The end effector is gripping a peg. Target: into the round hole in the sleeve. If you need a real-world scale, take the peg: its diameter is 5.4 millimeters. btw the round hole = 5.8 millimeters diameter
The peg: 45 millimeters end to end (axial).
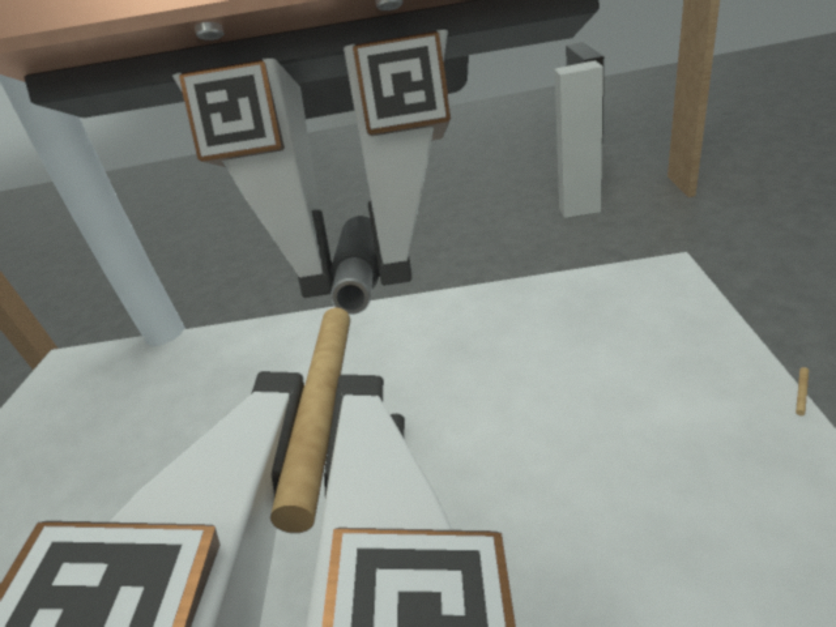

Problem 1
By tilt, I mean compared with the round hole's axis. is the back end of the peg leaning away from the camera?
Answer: yes
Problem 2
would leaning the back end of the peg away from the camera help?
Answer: no
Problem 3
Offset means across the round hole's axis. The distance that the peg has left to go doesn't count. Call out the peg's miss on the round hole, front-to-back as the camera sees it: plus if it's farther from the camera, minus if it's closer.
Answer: +1.5 mm
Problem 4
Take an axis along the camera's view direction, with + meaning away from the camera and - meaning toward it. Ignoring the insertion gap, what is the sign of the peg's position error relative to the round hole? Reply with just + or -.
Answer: +
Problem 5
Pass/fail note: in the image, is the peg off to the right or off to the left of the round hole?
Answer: Off to the left
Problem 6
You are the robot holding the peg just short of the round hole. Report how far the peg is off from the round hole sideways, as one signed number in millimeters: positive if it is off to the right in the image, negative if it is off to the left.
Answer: -1.9 mm
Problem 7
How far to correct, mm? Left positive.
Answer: -1.9 mm
